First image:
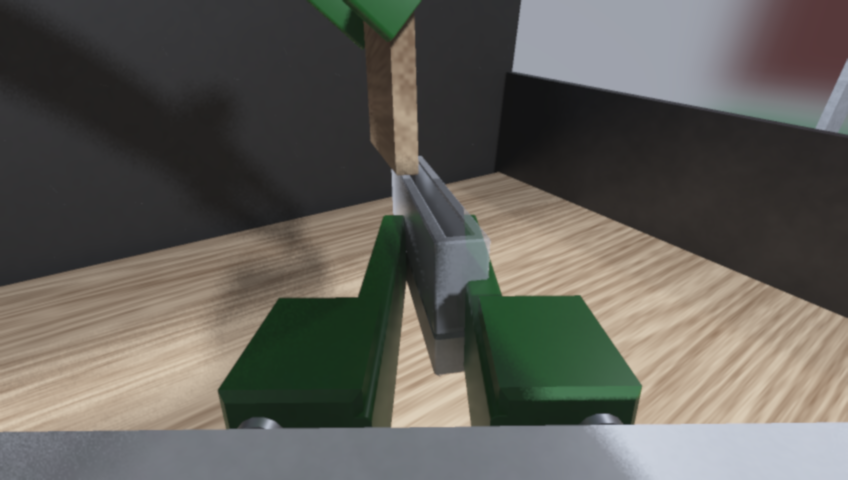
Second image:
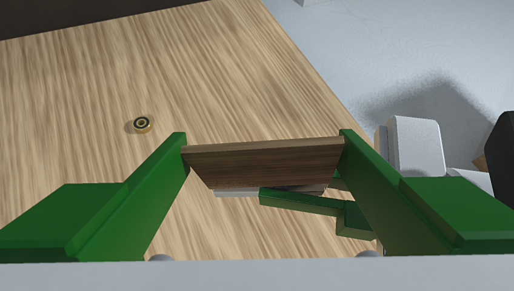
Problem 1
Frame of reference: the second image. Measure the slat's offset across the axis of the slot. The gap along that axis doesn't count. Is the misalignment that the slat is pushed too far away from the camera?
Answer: No

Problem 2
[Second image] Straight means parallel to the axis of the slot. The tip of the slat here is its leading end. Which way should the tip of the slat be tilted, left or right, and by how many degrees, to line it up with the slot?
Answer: Left, 5 degrees

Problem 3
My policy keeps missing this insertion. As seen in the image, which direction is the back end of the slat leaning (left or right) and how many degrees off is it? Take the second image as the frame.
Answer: Left, 5 degrees
